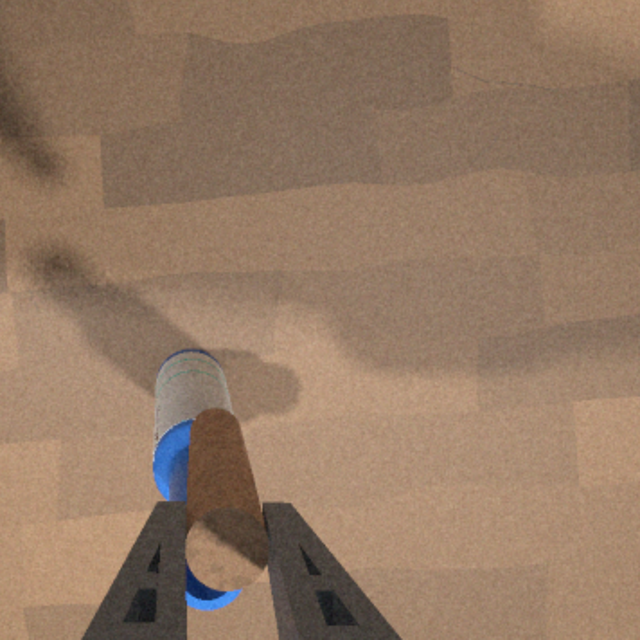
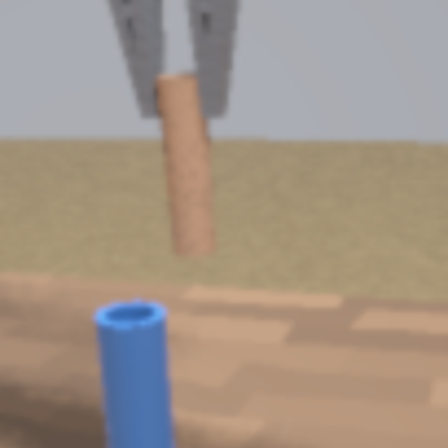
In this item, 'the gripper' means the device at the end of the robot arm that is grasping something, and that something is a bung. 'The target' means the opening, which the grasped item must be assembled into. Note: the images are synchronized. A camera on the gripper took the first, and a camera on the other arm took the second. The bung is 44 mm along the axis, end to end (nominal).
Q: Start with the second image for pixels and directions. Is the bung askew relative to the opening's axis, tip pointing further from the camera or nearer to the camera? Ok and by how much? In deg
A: 2° nearer
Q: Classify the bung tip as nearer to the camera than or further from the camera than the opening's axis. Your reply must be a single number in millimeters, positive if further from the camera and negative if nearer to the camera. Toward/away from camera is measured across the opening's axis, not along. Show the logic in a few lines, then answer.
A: The second image: tip at [194, 251], opening at [130, 313]
The first image: tip at [215, 433], opening at [207, 572]
Let g be the gap along the axis, d the offset away from the second image's camera, and s the offset to the right in the second image
s ≈ 16.4 mm
In the second image it looks 14.1 mm out along the axis: 0.94 g + 0.34 d - 0.01 s = 14.1
In the first image it looks -24.0 mm out along the axis: 0.51 g - 0.79 d - 0.35 s = -24.0
Solving: g = 5.5 mm, d = 26.7 mm
So: 26.7
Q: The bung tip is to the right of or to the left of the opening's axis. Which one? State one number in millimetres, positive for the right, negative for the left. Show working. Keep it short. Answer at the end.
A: Tip at [194, 251], opening at [130, 313]
Gap along the axis ≈ 5.5 mm
Pushed straight in, it lands at [195, 272]
Its miss has a component of 68.3 px to the right
Scale that way ≈ 4.18 px/mm
Offset = 68.3 / 4.18 = 16.3 mm
So: 16.3
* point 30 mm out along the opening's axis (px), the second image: [119, 185]
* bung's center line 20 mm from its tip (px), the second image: [188, 173]
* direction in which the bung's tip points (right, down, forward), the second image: [0.09, 0.97, 0.21]
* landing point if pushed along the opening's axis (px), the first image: [214, 422]
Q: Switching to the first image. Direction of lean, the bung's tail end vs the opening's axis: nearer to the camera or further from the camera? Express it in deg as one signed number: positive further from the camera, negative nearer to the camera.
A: -2
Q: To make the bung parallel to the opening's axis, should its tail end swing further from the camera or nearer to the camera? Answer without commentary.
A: further
